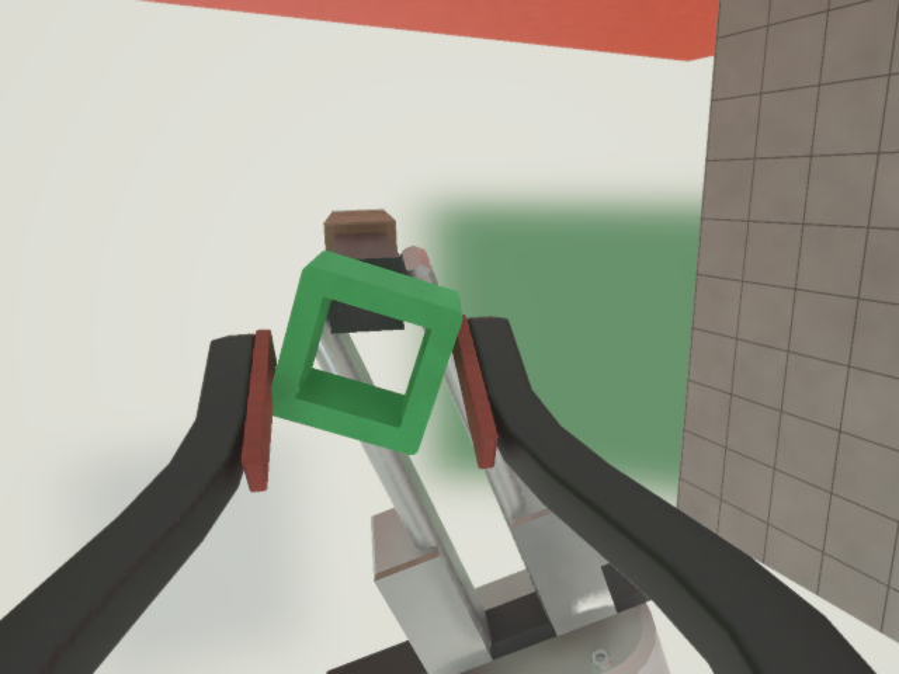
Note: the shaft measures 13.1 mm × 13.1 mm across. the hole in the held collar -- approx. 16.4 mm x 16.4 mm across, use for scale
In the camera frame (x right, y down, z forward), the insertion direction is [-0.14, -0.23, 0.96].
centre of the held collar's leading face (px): [372, 337]
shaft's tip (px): [365, 295]
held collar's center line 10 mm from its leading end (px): [365, 355]
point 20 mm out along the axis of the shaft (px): [368, 318]
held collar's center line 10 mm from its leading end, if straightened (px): [373, 352]
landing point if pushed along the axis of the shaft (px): [371, 329]
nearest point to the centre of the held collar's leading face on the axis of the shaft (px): [366, 302]
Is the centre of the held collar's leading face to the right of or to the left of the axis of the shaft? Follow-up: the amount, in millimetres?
right, 0.7 mm
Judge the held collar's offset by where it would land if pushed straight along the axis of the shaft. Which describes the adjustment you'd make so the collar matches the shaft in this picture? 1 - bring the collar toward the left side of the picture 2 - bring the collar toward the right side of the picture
1
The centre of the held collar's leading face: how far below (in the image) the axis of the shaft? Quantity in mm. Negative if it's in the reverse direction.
6.1
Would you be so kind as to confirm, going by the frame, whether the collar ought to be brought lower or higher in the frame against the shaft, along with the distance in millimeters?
Higher, 6.1 mm
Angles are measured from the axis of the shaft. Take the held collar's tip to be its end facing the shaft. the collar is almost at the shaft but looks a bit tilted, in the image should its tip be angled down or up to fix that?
its tip should be angled down.
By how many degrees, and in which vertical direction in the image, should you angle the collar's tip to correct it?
3° down
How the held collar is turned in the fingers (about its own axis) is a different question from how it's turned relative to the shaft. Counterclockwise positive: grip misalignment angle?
-20°
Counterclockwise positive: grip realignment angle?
+20°
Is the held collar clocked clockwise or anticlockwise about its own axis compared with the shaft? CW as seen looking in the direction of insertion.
clockwise
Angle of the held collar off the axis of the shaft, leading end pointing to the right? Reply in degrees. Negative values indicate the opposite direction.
7
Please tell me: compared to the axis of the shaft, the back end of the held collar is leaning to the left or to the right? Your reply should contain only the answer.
left
